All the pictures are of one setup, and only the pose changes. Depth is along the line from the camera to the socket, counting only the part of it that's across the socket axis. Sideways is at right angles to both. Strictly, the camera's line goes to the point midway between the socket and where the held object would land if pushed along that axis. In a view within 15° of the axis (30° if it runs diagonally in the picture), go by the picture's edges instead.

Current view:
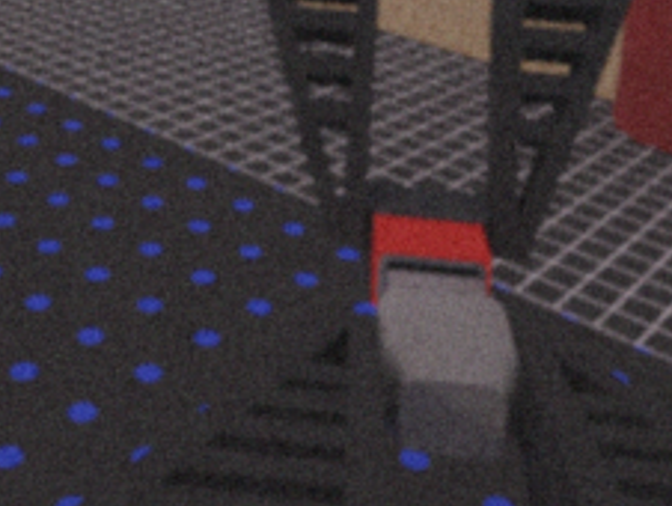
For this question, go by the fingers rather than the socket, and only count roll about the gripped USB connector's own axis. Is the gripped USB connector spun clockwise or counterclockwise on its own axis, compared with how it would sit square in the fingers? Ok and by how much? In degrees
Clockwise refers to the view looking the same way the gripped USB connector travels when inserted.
0°
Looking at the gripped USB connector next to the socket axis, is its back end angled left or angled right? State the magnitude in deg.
0°

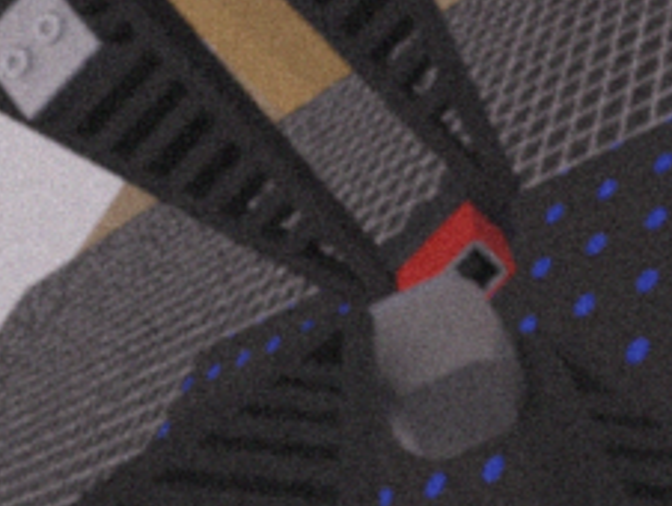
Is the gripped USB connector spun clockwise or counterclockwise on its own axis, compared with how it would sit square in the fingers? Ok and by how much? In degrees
29° counterclockwise
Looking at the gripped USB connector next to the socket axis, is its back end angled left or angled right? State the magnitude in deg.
5° right

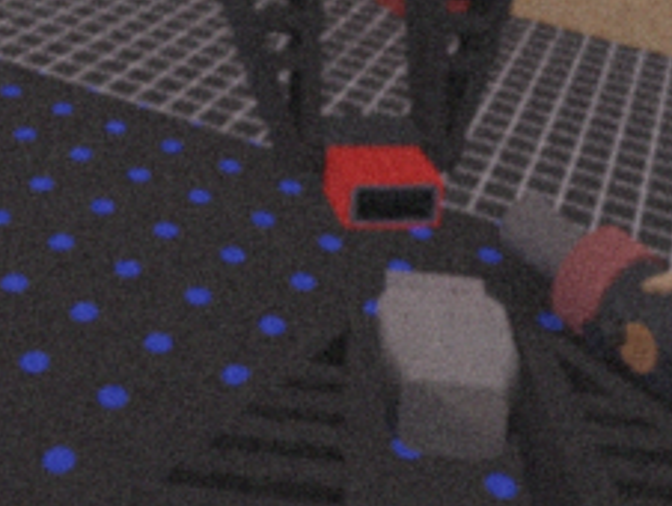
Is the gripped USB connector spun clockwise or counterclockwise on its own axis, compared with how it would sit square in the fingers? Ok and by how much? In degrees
0°
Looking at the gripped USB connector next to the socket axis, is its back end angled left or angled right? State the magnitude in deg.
10° left

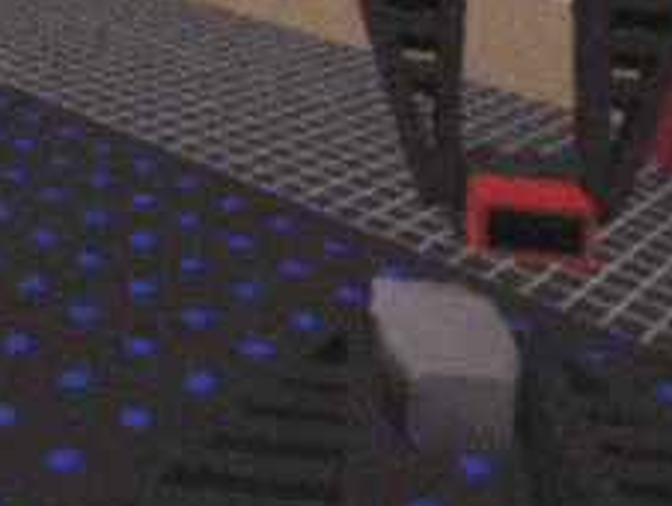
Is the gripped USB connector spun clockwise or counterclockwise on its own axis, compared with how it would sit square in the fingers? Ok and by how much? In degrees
0°
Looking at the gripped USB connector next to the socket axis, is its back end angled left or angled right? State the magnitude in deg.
4° right

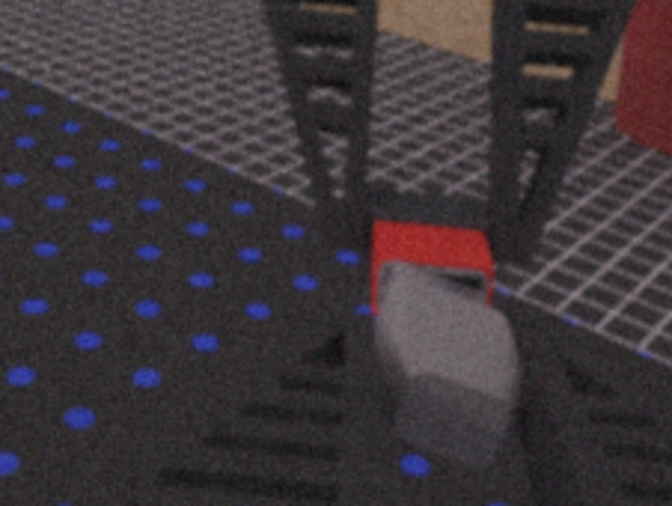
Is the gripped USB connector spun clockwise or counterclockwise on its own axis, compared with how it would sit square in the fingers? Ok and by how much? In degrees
15° clockwise
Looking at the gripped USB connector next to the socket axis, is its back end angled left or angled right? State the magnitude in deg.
0°

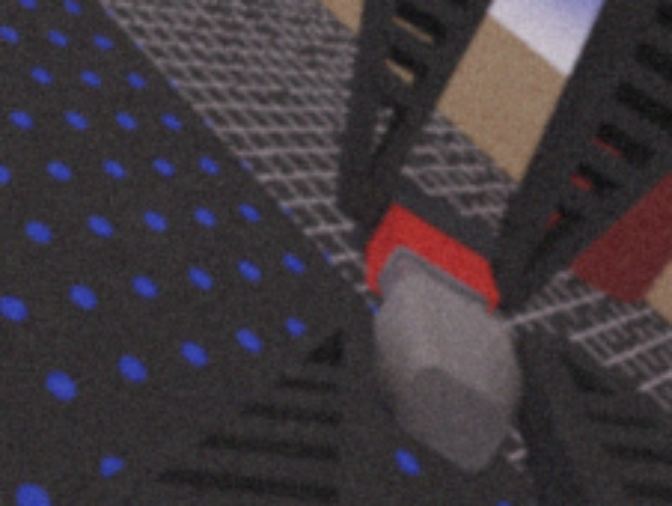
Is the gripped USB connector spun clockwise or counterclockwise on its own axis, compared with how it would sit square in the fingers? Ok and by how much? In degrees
27° clockwise
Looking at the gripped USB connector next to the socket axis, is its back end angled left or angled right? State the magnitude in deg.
0°

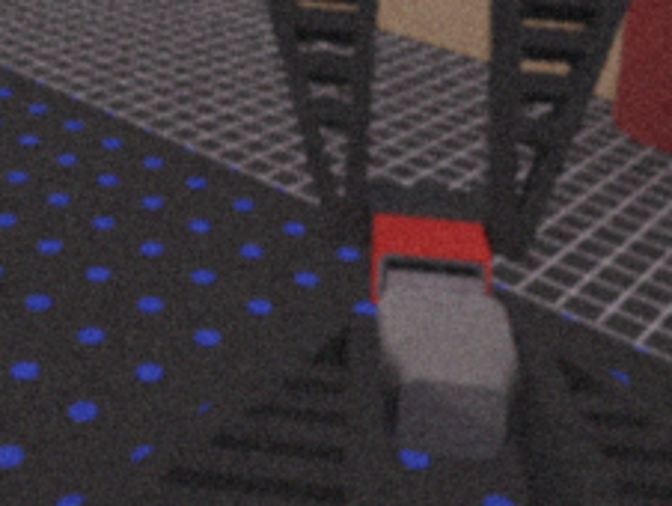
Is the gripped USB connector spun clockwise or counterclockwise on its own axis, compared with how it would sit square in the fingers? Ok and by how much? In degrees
0°
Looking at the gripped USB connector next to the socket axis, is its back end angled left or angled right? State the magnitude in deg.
0°
